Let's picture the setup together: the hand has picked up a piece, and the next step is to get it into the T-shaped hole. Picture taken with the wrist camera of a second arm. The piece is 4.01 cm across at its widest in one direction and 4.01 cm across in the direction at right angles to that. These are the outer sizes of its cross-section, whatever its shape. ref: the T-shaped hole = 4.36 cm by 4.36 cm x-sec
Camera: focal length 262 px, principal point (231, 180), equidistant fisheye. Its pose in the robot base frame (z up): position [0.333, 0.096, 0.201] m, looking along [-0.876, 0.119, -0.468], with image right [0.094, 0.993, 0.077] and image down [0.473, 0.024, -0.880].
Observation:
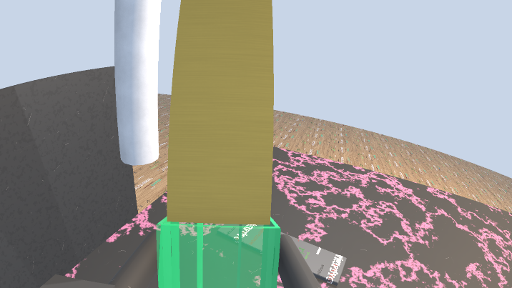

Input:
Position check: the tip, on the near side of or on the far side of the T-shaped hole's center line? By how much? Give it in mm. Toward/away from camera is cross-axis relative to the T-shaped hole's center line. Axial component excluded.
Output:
Unclear from this view: somewhere between 10.0 mm to the near side and 2.0 mm to the far side. I'd look again from closer, or from another side.
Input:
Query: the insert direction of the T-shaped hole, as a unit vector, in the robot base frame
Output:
[0.43, 0.00, -0.90]
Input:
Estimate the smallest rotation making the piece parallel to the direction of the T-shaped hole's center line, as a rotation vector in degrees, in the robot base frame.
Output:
[0, 0, 0]
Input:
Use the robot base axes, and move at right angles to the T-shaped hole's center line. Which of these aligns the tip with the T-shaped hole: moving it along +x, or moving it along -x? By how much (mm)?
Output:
Hard to tell from this view: probably between 3.0 mm -x and 9.0 mm +x. A closer look or another angle would help.
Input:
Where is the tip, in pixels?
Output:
(220, 214)
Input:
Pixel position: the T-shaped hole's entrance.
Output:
(220, 215)
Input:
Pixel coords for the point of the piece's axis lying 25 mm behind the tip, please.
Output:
(221, 160)
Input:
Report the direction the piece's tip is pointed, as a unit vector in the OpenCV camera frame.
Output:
[-0.03, 1.00, 0.04]
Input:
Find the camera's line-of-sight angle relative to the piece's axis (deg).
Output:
80
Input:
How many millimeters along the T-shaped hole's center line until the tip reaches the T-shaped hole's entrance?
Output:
0.4 mm
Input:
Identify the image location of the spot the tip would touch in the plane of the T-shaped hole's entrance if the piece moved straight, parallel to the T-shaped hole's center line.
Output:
(219, 215)
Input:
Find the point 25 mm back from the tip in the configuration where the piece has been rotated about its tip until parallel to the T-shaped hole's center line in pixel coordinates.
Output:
(221, 160)
